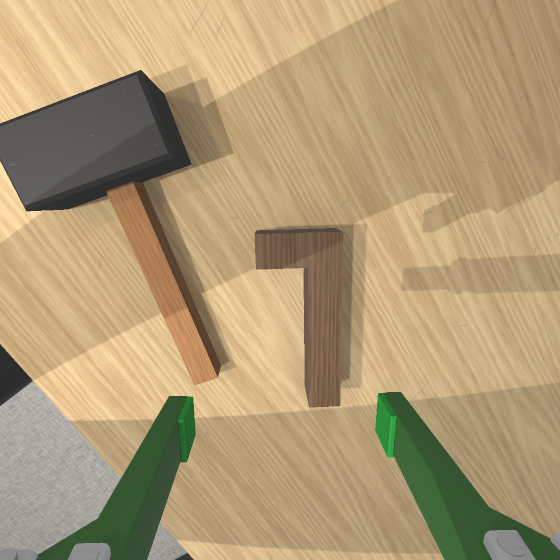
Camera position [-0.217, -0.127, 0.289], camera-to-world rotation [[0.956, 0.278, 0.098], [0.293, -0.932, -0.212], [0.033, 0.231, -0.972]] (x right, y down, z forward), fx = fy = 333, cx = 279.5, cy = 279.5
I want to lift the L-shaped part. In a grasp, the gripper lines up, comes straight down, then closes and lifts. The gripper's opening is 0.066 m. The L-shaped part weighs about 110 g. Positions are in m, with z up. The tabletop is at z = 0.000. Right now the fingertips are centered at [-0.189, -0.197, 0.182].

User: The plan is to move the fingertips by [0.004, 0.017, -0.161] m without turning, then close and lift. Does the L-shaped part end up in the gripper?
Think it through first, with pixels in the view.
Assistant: Open fingertips: [246, 275] and [326, 275]
Their height above the table: 0.021 m
Way in: a finger hits the L-shaped part at [330, 269].
Answer: No

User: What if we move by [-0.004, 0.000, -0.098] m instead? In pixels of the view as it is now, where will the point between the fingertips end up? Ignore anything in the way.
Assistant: [272, 317]

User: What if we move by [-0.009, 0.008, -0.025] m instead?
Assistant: [269, 355]
